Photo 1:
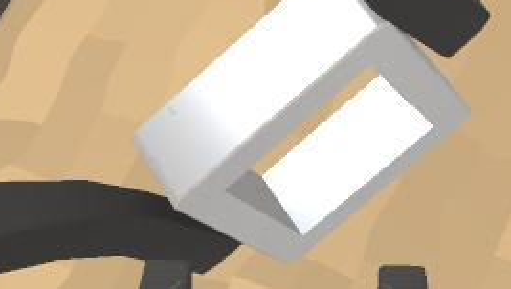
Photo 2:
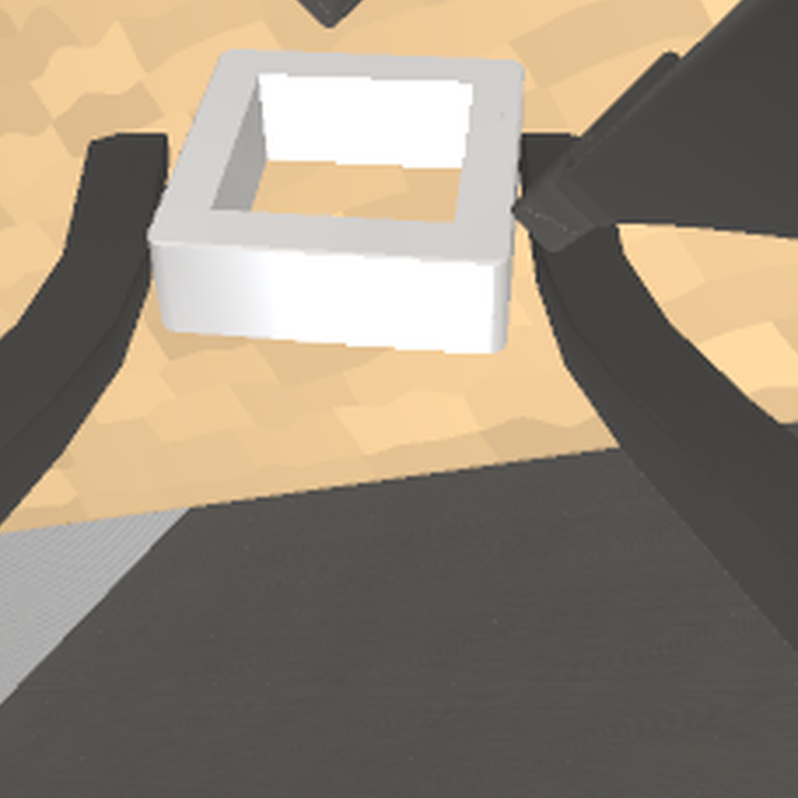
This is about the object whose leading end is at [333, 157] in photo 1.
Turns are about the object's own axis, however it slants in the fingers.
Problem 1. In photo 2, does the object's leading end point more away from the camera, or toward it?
Toward
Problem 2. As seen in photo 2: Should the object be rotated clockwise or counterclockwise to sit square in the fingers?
Counterclockwise
